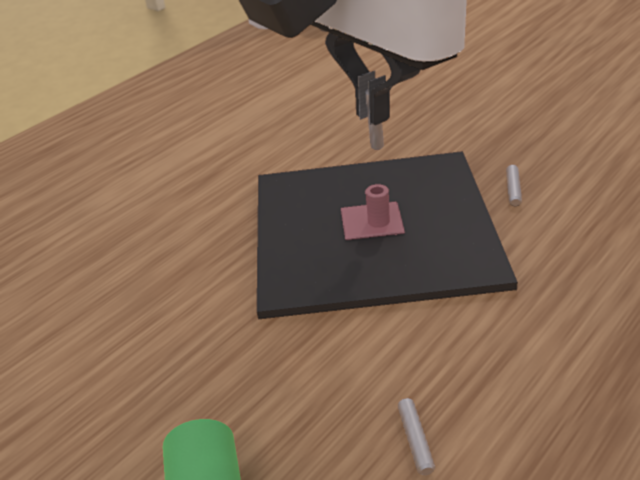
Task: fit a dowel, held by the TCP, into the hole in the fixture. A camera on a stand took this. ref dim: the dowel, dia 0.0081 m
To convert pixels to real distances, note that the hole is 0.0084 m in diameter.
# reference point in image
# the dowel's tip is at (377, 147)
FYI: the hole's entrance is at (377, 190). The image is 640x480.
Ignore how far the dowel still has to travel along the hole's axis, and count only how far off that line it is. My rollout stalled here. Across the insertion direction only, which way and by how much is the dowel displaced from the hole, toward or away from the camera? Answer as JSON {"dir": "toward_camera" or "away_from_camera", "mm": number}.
{"dir": "away_from_camera", "mm": 12}
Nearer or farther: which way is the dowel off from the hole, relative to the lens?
Farther
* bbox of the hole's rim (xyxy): [370, 186, 383, 194]
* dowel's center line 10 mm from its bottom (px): (376, 133)
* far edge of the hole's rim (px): (376, 186)
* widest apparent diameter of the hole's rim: 14 px
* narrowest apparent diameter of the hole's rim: 8 px
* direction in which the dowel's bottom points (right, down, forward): [0.13, 0.76, 0.64]
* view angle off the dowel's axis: 57 degrees
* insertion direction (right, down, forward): [0.10, 0.79, 0.61]
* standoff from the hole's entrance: 23 mm
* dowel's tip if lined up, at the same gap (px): (375, 158)
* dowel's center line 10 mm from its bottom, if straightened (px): (376, 133)
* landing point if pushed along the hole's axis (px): (379, 179)
